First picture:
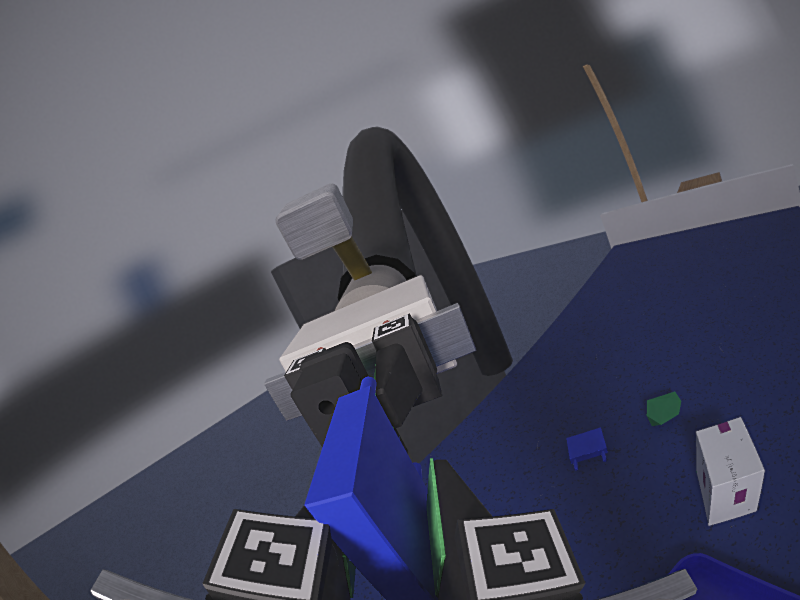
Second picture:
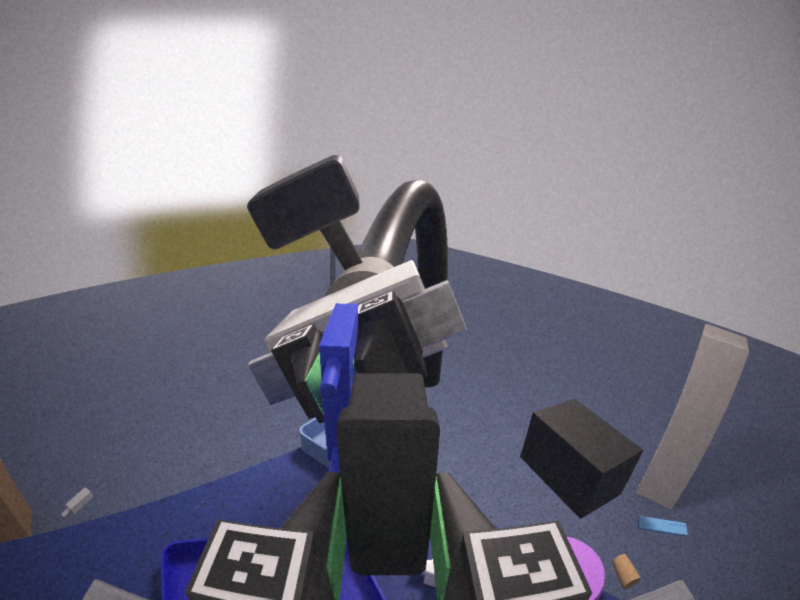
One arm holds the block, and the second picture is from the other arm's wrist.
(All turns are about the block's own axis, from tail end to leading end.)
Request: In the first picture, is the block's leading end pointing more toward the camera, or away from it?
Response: Away
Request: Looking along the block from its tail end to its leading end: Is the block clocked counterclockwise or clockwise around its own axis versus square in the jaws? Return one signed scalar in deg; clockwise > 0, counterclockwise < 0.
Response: -25
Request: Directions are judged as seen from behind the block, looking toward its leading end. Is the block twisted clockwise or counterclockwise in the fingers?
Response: Counterclockwise
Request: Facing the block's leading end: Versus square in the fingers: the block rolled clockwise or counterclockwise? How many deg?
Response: 25 degrees clockwise
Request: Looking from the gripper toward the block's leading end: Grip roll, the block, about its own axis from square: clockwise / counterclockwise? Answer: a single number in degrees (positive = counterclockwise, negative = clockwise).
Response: 25
